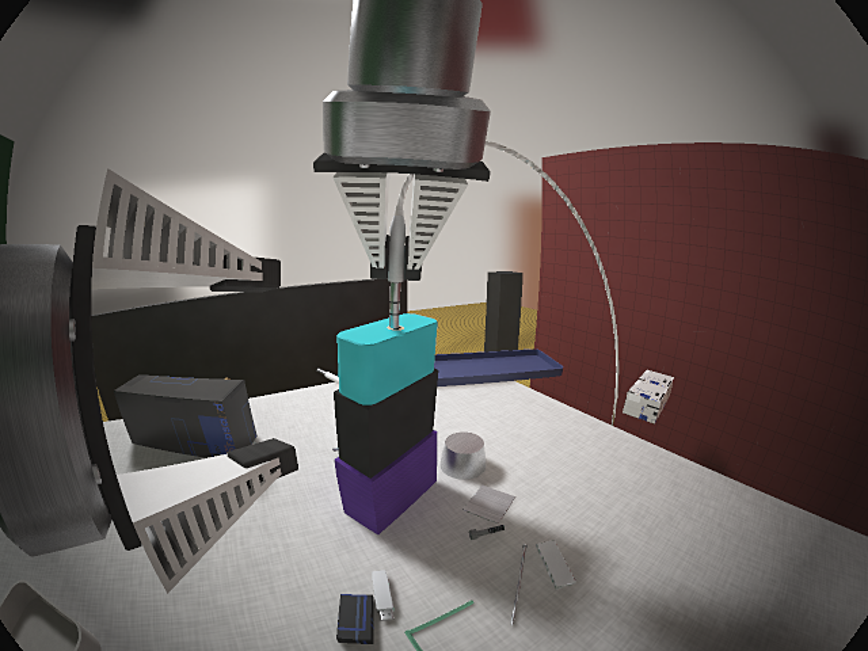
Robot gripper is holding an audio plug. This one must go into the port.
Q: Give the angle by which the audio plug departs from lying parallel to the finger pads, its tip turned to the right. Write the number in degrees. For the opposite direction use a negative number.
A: 0.6

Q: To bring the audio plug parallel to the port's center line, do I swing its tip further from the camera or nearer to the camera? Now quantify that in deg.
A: 0.2° further

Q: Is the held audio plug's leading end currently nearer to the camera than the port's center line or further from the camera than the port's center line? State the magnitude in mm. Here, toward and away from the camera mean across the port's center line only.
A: Can't tell exactly from this view: somewhere between 9.0 mm nearer and 4.0 mm further. A closer look or another angle would help.
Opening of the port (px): (395, 327)
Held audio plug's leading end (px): (394, 327)
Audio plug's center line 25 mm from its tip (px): (395, 288)
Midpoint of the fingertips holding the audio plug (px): (395, 272)
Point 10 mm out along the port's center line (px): (396, 312)
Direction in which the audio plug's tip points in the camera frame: [-0.06, 0.95, 0.30]
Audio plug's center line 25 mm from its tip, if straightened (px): (395, 288)
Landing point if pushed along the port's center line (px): (394, 330)
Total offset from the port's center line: 5.1 mm
